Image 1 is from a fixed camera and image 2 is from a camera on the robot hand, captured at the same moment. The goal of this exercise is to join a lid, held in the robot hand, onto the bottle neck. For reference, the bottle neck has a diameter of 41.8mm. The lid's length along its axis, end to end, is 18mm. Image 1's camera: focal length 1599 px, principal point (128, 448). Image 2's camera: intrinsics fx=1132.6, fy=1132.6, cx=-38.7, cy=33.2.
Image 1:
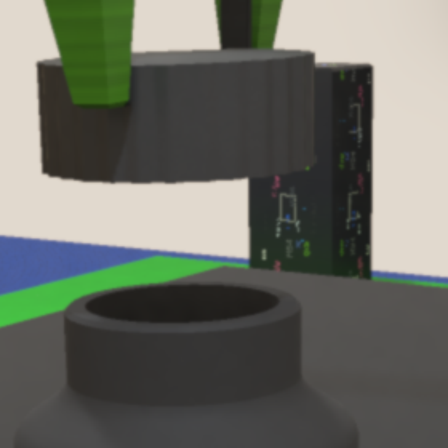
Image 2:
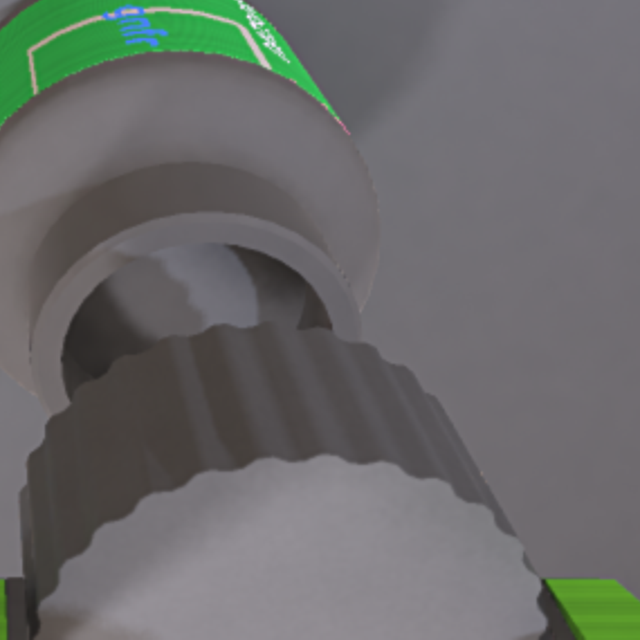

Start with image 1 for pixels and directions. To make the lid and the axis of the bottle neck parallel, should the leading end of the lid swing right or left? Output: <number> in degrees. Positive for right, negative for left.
0
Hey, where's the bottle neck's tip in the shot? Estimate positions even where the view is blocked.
(182, 302)
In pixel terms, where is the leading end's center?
(178, 166)
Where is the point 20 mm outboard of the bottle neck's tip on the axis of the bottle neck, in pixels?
(179, 188)
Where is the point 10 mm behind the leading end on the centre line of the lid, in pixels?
(176, 106)
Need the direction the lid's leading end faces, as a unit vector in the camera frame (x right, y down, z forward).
[0.04, 0.96, 0.28]
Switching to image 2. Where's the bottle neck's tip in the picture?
(197, 359)
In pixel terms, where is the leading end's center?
(239, 504)
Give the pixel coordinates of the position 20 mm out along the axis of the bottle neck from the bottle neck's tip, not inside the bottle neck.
(232, 477)
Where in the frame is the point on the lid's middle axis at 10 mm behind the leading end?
(262, 582)
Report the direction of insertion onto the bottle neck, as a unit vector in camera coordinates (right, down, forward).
[0.00, -0.38, 0.93]
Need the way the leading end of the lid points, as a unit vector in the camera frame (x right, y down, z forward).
[0.00, -0.38, 0.93]
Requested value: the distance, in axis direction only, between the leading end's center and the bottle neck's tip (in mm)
23.7
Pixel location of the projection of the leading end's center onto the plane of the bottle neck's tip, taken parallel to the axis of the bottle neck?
(196, 360)
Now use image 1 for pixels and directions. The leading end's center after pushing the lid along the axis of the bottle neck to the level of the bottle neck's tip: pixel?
(181, 302)
